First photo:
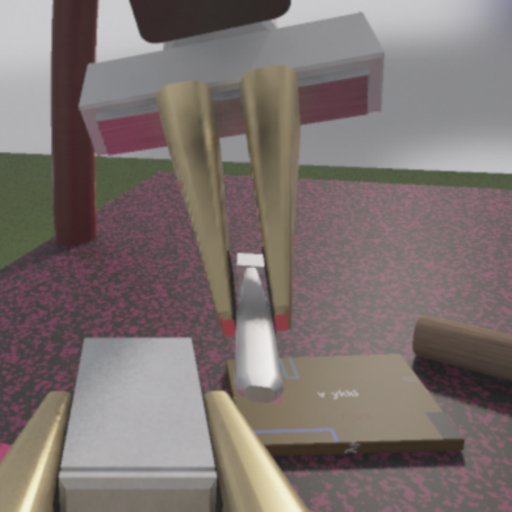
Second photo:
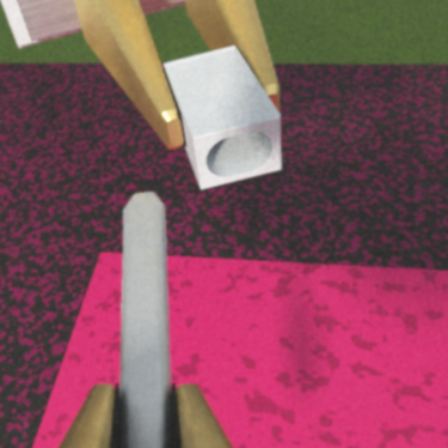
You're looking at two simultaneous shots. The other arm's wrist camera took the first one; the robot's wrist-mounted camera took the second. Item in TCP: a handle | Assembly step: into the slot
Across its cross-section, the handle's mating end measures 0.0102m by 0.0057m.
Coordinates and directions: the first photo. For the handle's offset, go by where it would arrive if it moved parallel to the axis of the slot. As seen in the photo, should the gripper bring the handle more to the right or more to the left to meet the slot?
It should bring it more to the left.
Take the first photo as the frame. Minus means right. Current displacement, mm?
-23.3 mm
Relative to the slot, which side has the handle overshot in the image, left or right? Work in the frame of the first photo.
Right
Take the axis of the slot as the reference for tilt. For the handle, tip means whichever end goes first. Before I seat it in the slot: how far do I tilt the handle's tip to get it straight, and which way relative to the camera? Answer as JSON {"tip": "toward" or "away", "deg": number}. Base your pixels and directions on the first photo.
{"tip": "away", "deg": 11}
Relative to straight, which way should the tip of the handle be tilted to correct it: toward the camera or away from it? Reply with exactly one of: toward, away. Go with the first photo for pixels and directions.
away
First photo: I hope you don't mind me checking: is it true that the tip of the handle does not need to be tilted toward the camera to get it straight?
Yes
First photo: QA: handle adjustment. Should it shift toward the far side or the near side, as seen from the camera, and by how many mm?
Near side, 9.5 mm
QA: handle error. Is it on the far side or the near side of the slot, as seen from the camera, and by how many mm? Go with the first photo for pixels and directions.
Far side, 9.5 mm
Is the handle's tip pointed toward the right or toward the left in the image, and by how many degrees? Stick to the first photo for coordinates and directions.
Toward the left, 8°
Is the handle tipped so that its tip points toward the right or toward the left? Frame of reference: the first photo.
Its tip points toward the left.
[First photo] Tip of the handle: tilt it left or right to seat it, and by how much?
Right by 8°
